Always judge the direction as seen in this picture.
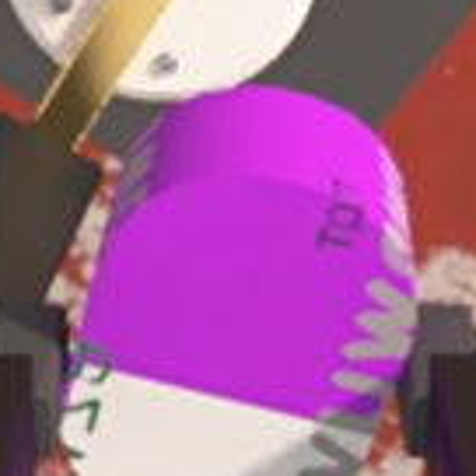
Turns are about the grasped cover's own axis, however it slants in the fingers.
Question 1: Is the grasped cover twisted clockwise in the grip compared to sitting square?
yes
